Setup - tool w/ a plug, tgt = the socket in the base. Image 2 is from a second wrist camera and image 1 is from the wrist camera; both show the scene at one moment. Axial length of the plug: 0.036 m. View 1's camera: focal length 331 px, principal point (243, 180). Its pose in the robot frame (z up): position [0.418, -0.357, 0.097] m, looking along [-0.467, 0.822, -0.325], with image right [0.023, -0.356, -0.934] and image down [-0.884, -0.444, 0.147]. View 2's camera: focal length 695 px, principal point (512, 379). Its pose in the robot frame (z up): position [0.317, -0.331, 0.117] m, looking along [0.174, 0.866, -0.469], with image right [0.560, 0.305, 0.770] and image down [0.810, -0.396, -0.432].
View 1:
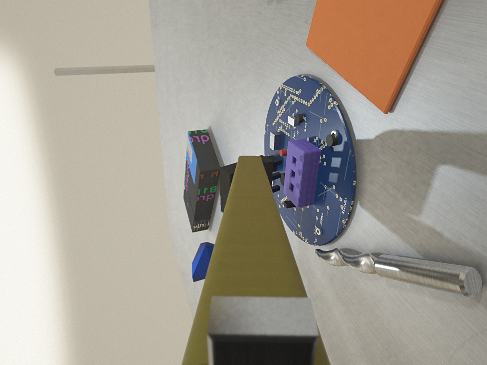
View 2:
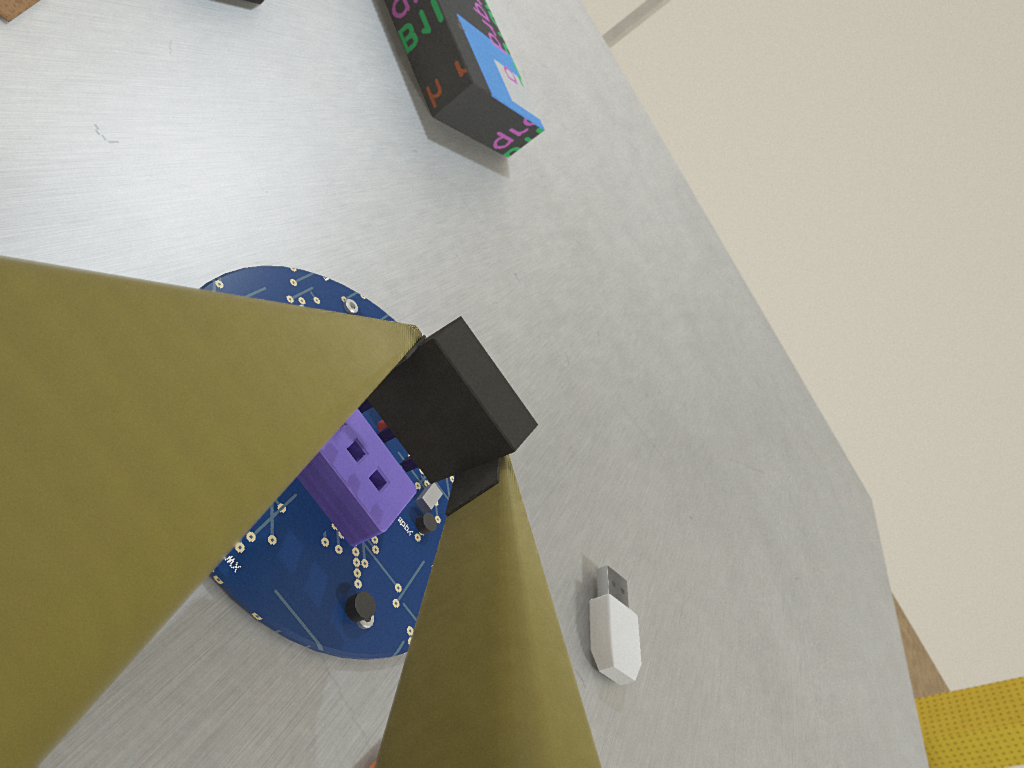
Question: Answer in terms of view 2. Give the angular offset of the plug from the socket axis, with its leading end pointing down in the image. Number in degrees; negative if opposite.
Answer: -1.8

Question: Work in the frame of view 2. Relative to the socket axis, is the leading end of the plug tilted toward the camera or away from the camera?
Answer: Away

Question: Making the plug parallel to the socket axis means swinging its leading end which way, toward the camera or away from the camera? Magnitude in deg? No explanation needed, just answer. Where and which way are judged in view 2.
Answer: 15.4° toward

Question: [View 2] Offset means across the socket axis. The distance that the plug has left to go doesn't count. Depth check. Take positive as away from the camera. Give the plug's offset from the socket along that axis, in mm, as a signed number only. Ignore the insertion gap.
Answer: +1.5

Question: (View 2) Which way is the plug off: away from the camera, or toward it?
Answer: away
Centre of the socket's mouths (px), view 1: (292, 174)
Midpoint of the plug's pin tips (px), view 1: (279, 174)
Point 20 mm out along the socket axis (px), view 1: (259, 179)
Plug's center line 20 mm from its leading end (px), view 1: (250, 184)
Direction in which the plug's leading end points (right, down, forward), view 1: [0.81, -0.27, 0.53]
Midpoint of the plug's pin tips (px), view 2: (384, 435)
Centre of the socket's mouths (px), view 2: (357, 450)
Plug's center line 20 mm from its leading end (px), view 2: (438, 408)
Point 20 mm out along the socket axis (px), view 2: (422, 413)
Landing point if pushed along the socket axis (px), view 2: (361, 448)
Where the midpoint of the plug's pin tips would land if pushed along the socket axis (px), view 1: (291, 172)
